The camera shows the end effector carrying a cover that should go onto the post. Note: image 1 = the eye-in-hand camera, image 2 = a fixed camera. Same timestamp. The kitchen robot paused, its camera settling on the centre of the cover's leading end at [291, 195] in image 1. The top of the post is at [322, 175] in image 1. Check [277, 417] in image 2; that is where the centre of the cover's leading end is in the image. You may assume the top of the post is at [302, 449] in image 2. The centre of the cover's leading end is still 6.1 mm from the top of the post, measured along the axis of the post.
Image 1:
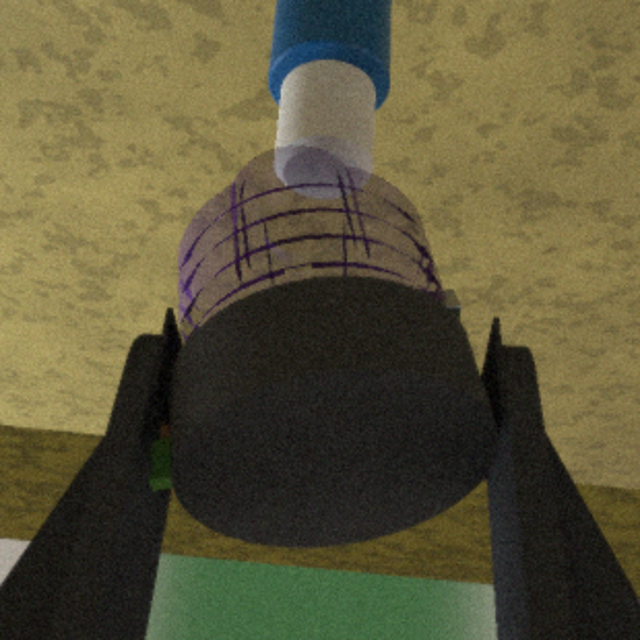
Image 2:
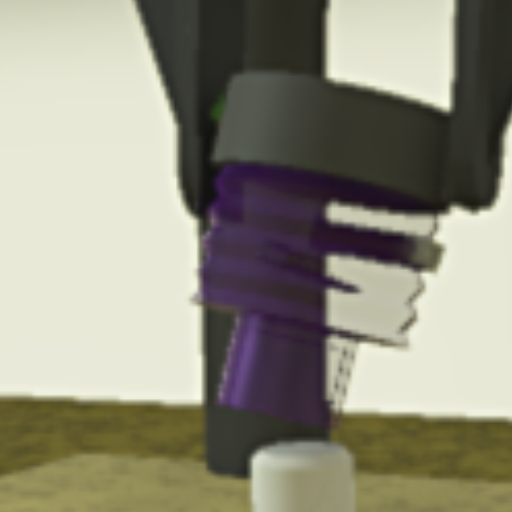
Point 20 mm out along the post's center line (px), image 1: [317, 259]
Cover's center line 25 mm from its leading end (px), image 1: [306, 286]
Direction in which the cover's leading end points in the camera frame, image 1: [-0.10, -0.72, 0.68]
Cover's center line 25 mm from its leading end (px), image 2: [305, 294]
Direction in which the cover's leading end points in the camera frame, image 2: [-0.21, 0.97, 0.13]
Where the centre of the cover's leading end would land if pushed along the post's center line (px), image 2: [277, 447]
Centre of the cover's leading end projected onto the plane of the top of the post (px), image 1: [294, 170]
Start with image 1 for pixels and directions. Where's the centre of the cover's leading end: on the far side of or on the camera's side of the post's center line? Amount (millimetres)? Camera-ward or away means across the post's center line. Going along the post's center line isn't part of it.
1.0 mm to the camera's side
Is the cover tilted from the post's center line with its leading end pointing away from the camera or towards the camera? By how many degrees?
14° away
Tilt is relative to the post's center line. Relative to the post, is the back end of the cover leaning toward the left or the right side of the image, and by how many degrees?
Toward the right side, 10 degrees
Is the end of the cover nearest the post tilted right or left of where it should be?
left
